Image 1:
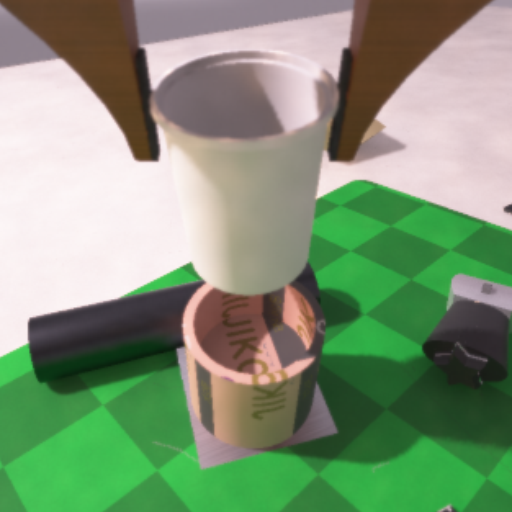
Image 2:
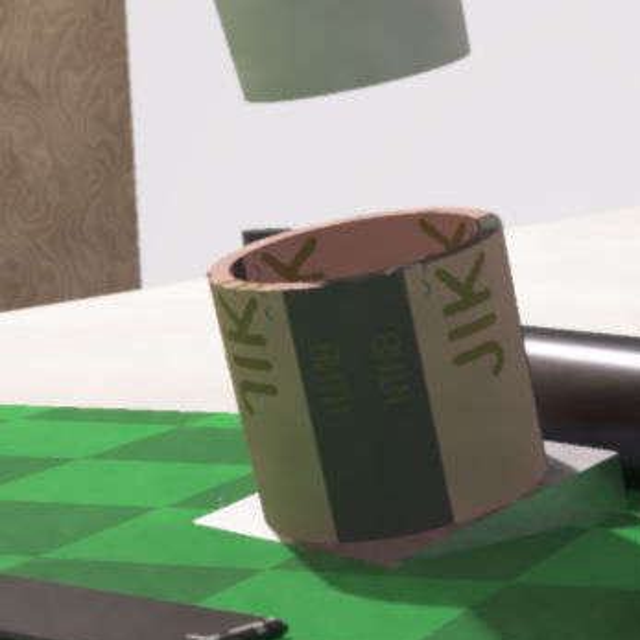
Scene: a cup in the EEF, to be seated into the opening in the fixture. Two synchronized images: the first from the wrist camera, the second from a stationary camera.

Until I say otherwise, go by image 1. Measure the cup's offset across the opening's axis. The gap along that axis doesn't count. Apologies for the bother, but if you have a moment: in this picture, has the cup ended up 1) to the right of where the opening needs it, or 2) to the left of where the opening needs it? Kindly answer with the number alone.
2

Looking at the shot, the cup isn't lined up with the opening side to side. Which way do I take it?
Right

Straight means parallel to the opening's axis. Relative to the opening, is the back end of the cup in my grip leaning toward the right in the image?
No

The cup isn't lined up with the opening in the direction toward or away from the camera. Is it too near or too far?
Too far

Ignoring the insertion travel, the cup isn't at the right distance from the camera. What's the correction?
Bring it closer to the camera.

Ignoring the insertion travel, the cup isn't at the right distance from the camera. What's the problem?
It's too far from the camera.
